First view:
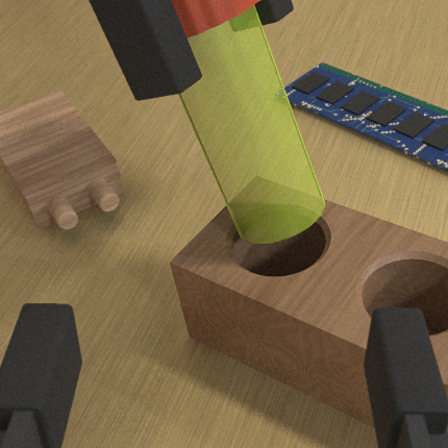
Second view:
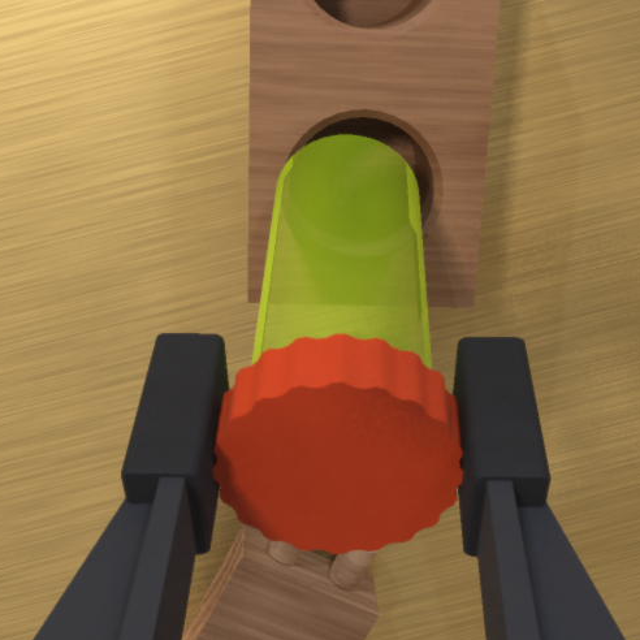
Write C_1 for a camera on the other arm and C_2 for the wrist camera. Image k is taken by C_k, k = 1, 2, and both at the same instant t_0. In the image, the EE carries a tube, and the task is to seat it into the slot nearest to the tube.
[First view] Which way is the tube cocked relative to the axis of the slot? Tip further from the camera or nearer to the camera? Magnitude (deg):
Nearer, 16°
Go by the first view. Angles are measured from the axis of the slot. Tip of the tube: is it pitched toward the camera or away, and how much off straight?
Toward, 16°
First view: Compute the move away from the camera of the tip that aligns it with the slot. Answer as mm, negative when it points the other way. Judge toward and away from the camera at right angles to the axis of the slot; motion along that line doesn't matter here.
-2.4
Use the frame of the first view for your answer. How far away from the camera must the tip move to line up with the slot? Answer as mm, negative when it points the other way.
-2.4
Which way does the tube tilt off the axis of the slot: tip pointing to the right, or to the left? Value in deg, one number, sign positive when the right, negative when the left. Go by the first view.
15
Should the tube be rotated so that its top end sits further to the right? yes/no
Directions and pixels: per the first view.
yes
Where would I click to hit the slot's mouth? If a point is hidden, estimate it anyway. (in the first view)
(277,238)
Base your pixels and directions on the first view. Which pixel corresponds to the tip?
(282,221)
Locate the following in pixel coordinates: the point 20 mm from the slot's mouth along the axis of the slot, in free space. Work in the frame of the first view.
(272,185)
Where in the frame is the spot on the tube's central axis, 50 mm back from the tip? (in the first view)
(218,57)
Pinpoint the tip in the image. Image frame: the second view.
(347,196)
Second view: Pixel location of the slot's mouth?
(362,192)
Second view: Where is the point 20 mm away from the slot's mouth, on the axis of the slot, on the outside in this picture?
(370,214)
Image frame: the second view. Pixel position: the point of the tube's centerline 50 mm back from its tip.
(341,376)
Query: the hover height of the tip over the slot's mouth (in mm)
4.5 mm
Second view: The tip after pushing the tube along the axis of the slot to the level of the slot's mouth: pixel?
(346,191)
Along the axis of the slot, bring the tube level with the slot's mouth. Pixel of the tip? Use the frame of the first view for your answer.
(283,232)
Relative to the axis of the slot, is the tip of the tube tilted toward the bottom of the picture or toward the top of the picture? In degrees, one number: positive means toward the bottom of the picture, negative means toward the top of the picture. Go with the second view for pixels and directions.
-21
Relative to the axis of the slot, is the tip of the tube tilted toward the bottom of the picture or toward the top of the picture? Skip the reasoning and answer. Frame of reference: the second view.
Up
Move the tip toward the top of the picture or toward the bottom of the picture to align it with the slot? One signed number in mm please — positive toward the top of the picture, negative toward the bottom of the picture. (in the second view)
-0.3
